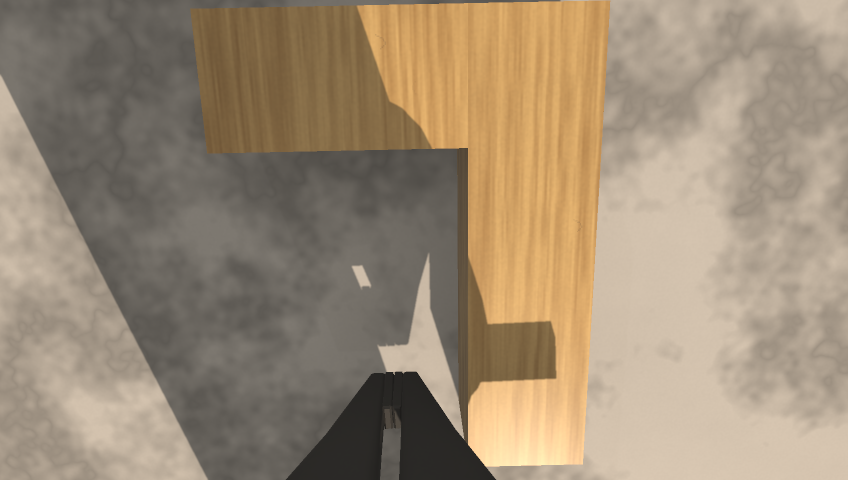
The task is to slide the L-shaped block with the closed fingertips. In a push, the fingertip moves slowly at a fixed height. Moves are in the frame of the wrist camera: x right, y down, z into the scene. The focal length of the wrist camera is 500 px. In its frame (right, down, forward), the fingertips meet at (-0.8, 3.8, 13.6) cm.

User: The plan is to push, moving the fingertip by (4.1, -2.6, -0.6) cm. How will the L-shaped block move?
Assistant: It slides, and turns counterclockwise by about 35° (seen from above).

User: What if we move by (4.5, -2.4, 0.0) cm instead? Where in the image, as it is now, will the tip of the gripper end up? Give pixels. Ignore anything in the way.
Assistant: (560, 293)
